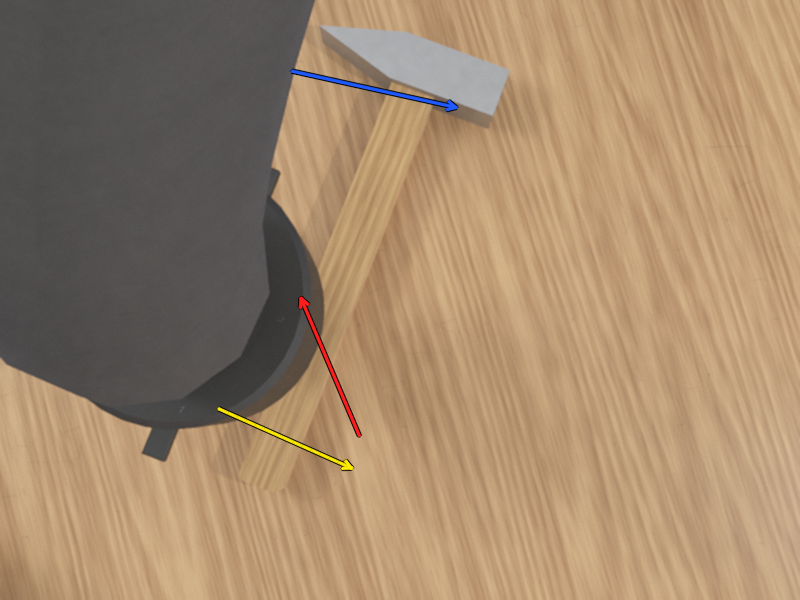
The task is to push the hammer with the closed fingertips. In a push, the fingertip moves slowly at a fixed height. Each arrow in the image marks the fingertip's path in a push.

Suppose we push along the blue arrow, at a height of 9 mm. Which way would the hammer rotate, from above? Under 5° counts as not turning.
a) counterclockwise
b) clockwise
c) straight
c
